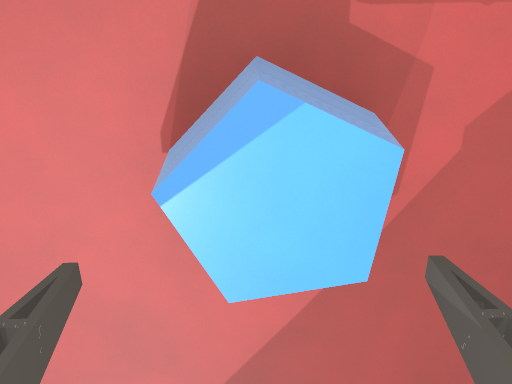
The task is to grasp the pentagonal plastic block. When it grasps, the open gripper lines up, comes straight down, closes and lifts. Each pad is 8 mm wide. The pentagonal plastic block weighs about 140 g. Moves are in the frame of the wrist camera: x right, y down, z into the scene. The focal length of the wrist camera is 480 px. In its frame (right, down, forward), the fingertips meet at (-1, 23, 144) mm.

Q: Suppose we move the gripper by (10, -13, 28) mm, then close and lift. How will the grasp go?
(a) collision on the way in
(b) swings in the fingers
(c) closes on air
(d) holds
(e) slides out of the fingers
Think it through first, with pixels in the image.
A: Open fingertips: (137, 223) and (427, 217)
Their height above the table: 23 mm
Way in: clear.
The fingers overlap it by 15 mm from their tips.
Width at the pads: 65 mm
Once gripped, the pads press on it about 20° from head-on.
Weight: about 140 g
Center of mass: (278, 183), 13 mm horizontally from the middle of where it's gripped
The pads can hold that.
Answer: d

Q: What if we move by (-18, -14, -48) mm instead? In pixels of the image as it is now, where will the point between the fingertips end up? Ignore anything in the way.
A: (161, 240)

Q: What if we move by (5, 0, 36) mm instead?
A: (266, 254)
